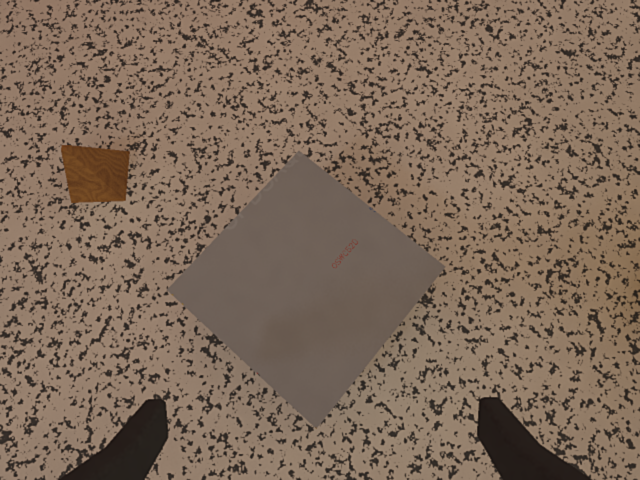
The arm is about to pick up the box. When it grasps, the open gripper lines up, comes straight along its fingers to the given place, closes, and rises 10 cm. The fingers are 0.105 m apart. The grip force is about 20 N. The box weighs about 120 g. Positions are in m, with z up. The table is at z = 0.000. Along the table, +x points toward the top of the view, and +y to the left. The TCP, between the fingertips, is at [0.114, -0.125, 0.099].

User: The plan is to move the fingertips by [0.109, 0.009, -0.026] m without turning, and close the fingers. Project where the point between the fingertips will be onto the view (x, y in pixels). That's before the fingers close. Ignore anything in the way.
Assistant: [302, 156]

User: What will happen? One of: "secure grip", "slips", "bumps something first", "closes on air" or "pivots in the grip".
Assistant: closes on air
